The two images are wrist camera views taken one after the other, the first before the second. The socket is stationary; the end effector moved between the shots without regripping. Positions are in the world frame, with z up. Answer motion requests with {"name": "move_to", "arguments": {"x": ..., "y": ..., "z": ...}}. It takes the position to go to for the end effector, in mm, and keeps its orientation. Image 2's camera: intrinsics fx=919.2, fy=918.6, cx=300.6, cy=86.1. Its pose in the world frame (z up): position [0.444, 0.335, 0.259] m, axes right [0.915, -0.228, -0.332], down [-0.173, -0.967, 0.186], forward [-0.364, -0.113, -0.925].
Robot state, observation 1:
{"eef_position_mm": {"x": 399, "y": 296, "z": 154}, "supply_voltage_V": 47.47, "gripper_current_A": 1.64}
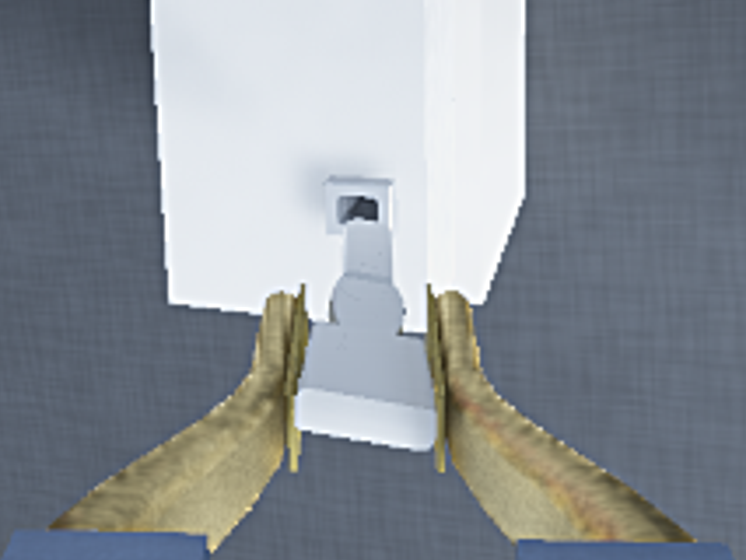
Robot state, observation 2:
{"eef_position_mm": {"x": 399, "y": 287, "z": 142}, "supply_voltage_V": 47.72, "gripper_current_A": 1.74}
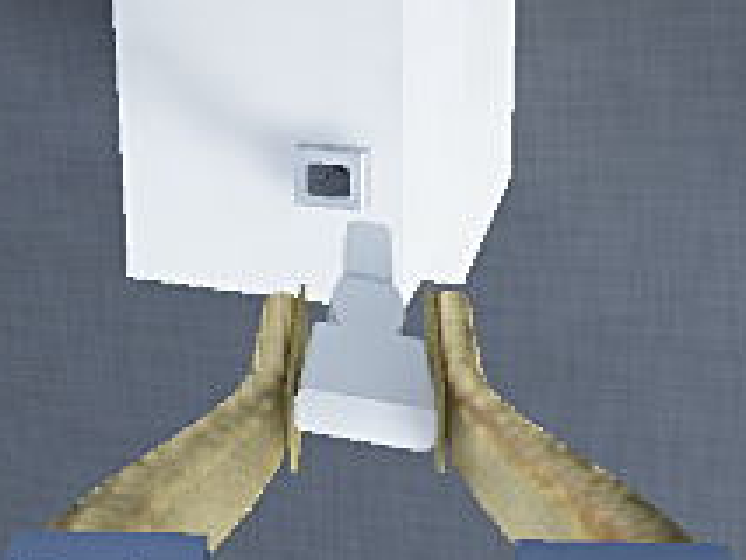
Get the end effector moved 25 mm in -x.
{"name": "move_to", "arguments": {"x": 374, "y": 287, "z": 142}}
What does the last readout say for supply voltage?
47.72 V
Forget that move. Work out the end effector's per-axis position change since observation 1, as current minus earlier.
{"x": 0, "y": -9, "z": -12}
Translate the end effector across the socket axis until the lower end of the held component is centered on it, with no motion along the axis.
{"name": "move_to", "arguments": {"x": 393, "y": 295, "z": 142}}
